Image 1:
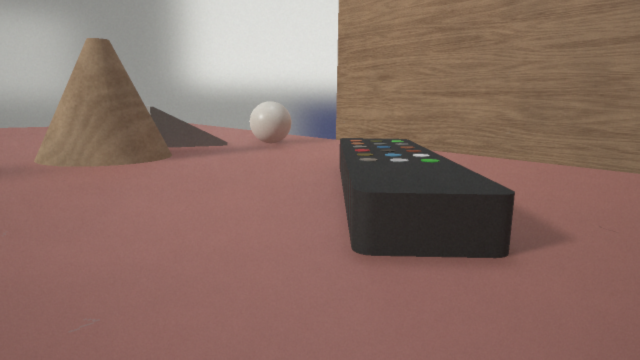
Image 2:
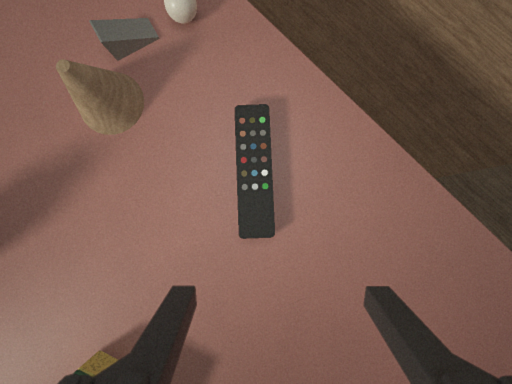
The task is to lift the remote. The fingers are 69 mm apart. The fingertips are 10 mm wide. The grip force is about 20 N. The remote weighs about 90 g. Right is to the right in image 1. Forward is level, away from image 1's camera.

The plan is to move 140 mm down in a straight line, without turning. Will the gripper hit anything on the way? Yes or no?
No
